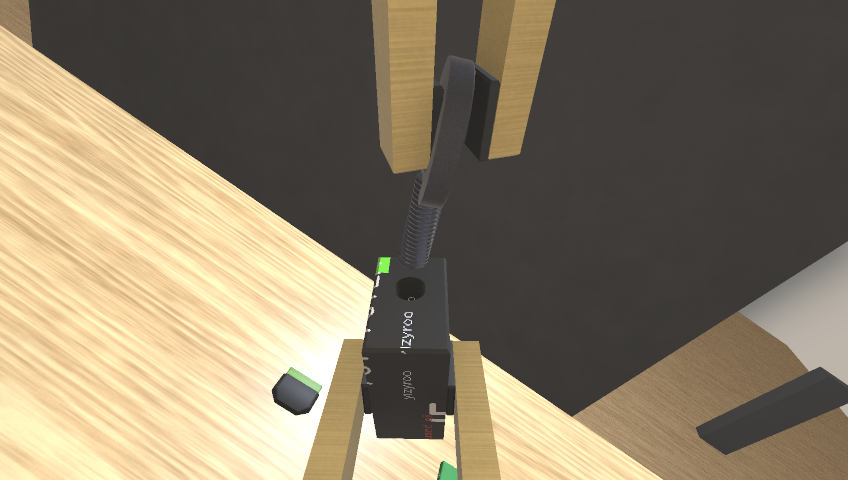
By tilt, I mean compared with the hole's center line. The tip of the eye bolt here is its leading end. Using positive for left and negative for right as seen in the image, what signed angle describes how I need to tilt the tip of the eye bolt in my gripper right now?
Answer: -12°
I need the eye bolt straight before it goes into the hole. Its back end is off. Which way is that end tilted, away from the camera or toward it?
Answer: Away from the camera.
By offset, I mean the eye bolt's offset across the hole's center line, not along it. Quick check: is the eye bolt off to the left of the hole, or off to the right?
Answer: It's off to the right.
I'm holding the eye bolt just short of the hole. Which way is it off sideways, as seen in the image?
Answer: Right.
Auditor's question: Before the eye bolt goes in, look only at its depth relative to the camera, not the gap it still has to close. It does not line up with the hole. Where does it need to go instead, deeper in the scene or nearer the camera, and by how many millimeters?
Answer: Nearer the camera, 5 mm
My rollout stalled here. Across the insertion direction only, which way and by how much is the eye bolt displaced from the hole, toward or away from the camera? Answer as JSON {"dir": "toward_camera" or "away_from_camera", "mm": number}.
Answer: {"dir": "away_from_camera", "mm": 5}
